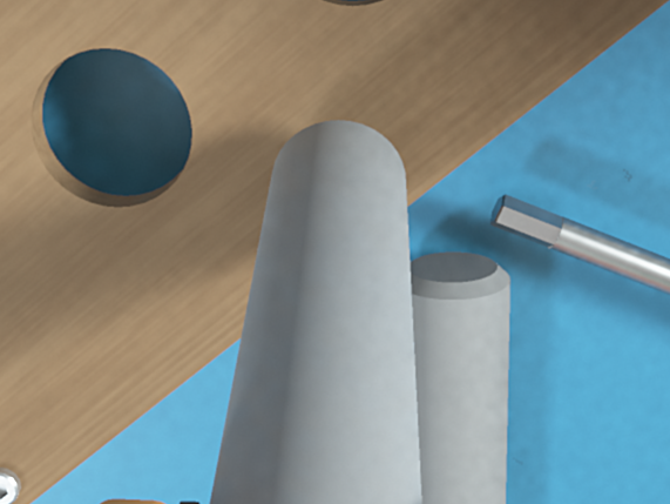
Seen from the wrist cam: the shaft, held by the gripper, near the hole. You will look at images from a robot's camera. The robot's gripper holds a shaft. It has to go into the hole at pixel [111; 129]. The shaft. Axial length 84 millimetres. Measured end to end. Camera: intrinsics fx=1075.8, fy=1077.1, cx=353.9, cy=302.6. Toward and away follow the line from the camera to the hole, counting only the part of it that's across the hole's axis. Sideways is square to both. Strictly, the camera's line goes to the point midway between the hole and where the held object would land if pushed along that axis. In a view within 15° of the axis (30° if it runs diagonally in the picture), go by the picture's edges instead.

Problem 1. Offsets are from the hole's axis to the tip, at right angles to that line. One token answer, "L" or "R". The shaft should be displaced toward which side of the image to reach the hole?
L
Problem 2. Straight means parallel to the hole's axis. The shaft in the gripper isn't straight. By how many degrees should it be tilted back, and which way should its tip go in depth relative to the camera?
10°, tip away from the camera
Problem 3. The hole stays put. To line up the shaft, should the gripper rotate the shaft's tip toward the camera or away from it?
Rotate the tip 10° away from the camera.
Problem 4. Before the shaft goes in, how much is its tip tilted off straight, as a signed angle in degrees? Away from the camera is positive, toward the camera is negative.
-10°
